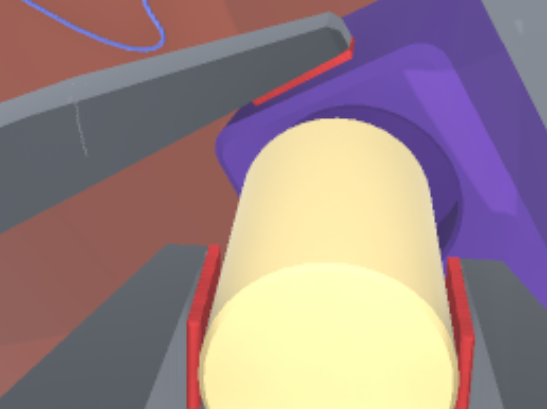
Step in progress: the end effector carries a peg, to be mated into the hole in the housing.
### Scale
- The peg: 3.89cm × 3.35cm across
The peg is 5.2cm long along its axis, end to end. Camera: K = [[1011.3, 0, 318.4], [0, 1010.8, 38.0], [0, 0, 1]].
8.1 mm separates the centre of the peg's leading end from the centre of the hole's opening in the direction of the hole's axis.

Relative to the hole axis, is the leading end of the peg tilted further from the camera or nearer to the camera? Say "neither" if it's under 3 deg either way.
Further
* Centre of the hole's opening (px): (360, 200)
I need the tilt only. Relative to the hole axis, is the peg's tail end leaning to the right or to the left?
Right
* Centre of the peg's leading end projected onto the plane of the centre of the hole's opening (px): (344, 185)
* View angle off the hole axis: 28 deg
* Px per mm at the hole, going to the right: 5.4
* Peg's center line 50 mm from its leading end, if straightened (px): (260, 376)
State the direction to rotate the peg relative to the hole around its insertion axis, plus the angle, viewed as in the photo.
counterclockwise, 9°
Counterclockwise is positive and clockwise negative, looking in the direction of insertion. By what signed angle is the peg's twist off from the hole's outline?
-9°
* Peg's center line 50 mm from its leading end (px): (328, 374)
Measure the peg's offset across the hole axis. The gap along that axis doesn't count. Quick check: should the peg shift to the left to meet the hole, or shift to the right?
It should shift to the right.
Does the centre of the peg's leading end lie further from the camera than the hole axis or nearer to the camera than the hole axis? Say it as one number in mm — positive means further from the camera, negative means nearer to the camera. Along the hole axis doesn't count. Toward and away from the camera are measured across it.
-2
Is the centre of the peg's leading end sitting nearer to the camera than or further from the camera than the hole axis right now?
Nearer
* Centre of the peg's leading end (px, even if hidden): (335, 205)
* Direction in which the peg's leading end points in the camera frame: [0.04, -0.28, 0.96]
